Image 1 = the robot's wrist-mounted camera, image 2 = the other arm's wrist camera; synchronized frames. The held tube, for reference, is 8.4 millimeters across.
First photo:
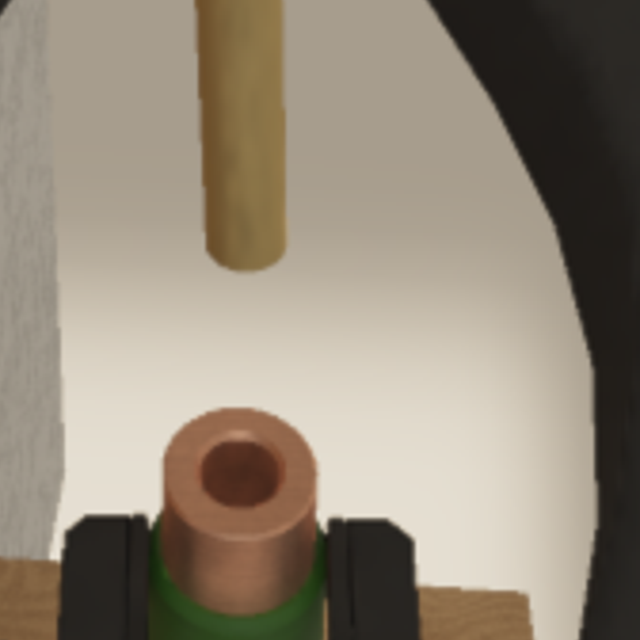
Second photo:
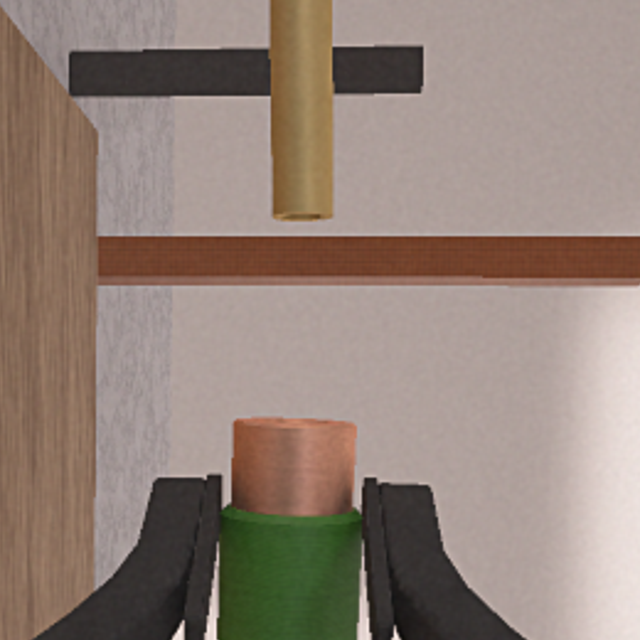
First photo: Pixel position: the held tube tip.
[246, 242]

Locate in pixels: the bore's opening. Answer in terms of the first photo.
[240, 468]

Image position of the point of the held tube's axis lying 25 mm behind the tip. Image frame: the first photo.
[240, 40]

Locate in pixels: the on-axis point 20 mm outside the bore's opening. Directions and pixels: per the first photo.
[244, 330]

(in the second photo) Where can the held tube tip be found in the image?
[302, 217]

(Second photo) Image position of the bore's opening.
[294, 421]

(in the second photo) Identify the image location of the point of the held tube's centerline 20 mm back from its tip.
[301, 62]

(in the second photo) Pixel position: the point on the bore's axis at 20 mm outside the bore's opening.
[300, 270]

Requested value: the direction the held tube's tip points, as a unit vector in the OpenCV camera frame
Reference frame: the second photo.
[0.01, 0.99, 0.14]

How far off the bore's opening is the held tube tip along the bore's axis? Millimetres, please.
27.4 mm

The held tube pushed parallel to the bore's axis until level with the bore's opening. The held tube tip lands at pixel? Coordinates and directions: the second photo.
[295, 419]

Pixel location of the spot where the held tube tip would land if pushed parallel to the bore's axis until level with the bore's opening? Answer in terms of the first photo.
[240, 433]

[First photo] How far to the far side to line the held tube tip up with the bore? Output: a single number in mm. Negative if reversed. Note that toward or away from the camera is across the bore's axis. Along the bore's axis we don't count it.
-4.5

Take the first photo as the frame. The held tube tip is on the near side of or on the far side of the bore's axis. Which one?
far side

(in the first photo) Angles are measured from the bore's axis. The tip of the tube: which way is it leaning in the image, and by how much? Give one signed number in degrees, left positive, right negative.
-3°

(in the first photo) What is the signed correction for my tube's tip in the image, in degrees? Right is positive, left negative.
-3°

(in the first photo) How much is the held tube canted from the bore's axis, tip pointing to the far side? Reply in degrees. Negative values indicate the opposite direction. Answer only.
-1
